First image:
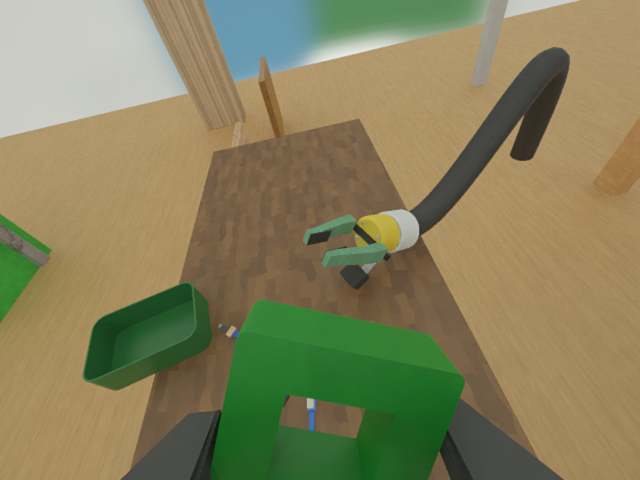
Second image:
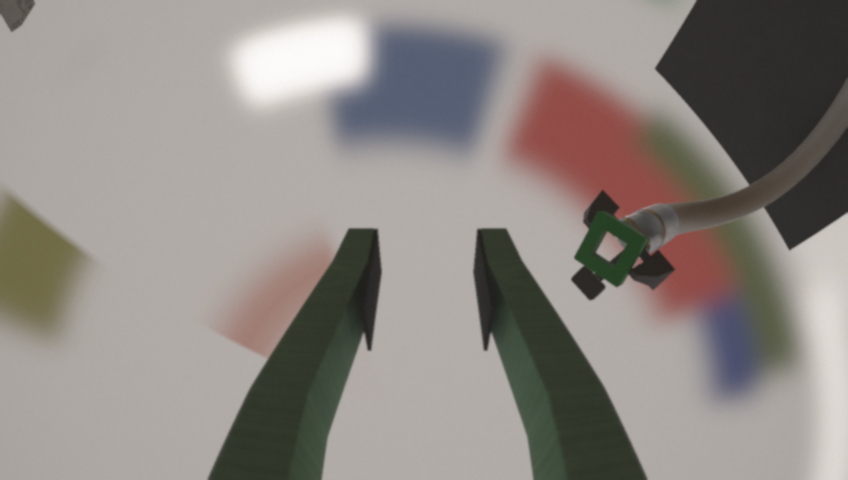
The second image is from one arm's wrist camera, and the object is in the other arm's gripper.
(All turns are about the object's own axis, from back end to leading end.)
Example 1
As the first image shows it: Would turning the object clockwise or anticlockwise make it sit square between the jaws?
Anticlockwise

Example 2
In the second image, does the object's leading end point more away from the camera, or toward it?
Toward

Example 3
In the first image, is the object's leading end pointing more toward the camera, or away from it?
Away

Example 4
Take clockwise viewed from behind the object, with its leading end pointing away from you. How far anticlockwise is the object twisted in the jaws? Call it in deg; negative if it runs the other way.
-16

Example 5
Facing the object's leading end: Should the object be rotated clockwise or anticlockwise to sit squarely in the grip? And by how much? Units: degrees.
16° clockwise
